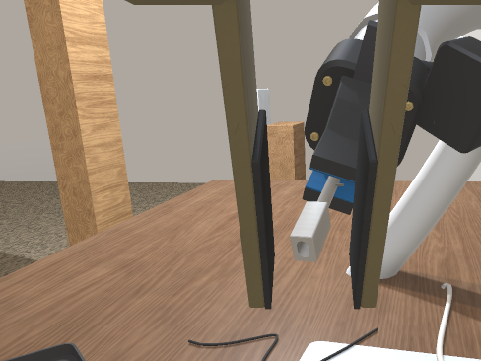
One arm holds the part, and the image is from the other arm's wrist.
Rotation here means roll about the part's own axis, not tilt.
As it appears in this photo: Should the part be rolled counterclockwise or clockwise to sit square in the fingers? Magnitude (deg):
19.7° clockwise
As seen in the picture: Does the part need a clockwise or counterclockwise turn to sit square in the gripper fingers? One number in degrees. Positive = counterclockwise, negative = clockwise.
-19.7
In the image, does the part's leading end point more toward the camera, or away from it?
Toward
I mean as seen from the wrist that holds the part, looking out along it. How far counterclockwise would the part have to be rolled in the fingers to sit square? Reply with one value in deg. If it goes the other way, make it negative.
19.7
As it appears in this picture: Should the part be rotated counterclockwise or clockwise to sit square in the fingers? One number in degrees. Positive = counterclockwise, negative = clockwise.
-19.7
